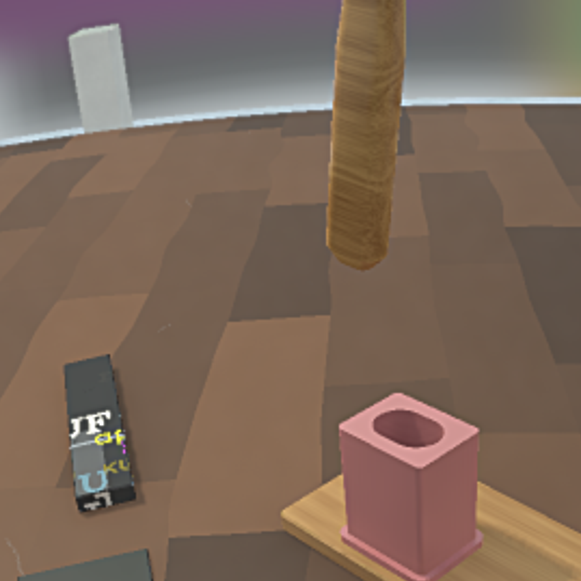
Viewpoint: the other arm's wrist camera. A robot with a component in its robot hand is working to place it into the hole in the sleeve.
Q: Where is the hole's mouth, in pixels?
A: (408, 428)
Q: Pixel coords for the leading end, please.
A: (355, 261)
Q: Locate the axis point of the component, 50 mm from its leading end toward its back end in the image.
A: (369, 67)
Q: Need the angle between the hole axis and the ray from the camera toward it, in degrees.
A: 57°
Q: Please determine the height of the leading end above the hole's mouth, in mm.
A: 46.3 mm
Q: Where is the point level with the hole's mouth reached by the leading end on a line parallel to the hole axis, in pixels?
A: (365, 421)
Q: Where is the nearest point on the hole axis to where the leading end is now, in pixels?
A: (402, 266)
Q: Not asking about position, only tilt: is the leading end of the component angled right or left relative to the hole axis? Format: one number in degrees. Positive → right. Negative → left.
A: -7
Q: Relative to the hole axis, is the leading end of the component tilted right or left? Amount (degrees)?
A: left, 7°
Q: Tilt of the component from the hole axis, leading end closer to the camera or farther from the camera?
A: farther
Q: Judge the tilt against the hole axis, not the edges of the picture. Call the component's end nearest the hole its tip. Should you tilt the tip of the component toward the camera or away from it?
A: toward
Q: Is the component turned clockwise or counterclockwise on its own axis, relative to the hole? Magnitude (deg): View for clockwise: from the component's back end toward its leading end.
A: counterclockwise, 8°
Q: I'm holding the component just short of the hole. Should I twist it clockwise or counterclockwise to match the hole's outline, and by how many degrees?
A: Clockwise, 8 degrees.
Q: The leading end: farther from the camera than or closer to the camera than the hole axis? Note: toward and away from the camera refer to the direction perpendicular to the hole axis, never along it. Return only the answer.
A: farther
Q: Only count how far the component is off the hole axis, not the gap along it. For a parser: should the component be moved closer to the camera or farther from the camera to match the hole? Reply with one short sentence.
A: It should be moved closer to the camera.
